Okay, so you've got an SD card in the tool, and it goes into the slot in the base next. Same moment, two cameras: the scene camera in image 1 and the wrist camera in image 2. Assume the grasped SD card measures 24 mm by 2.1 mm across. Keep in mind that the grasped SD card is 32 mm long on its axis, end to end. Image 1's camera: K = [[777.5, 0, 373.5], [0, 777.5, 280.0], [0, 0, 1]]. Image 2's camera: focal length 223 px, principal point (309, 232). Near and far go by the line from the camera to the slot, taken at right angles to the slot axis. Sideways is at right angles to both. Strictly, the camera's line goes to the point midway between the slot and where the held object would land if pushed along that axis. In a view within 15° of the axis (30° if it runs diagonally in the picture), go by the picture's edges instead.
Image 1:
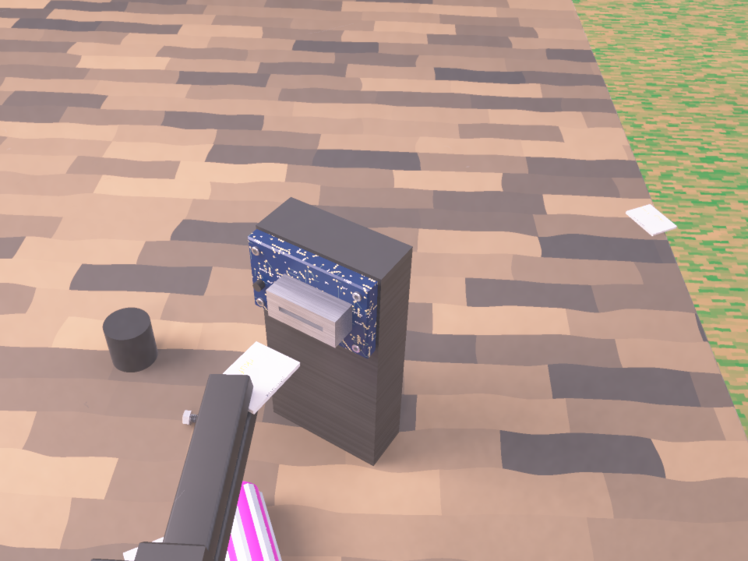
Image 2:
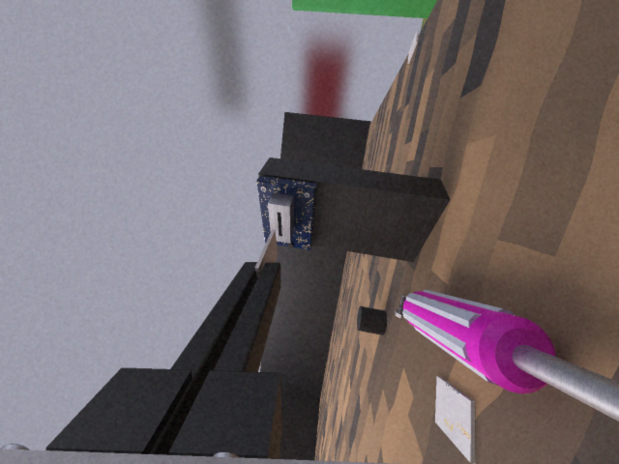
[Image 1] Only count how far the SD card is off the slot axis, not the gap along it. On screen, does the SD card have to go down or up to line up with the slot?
Up
